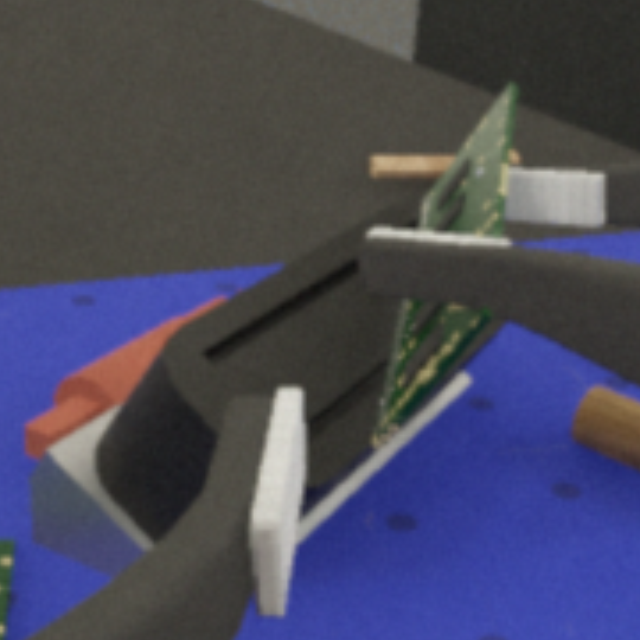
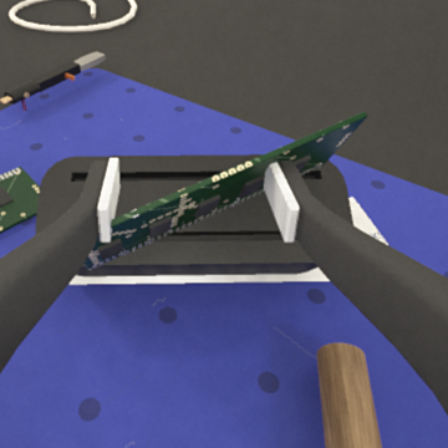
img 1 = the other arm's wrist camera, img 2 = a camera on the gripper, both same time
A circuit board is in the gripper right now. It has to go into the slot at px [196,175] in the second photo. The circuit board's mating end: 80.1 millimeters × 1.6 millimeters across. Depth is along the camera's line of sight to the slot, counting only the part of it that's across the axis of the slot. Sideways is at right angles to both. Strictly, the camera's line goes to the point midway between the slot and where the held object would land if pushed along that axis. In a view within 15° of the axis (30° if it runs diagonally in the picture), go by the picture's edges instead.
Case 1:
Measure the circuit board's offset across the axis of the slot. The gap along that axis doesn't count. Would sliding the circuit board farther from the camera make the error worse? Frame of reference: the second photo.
No
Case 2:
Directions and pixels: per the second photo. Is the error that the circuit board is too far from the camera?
No
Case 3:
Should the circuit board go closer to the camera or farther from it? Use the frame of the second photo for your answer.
Farther
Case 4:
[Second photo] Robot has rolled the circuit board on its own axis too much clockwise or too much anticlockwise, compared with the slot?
anticlockwise
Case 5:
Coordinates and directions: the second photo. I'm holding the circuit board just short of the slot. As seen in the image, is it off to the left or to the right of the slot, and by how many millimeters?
To the right, 8 mm
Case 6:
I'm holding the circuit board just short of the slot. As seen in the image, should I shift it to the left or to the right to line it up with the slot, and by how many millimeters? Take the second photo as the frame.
To the left, 8 mm
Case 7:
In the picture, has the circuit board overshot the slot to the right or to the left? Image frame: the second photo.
It has overshot to the right.
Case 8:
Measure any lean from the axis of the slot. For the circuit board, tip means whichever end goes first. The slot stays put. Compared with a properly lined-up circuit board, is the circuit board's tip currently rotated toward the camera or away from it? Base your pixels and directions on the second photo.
The tip is rotated 2° toward the camera.
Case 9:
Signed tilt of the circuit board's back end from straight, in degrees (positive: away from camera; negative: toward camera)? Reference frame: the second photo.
+2°
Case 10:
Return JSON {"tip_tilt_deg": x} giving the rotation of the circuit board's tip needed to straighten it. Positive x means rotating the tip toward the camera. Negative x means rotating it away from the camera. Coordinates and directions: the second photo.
{"tip_tilt_deg": -2}
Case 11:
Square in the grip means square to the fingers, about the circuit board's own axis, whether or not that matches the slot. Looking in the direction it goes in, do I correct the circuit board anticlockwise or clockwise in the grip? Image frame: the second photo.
clockwise
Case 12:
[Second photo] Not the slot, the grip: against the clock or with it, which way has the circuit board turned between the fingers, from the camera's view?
against
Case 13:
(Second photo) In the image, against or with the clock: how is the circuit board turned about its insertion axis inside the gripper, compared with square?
against the clock
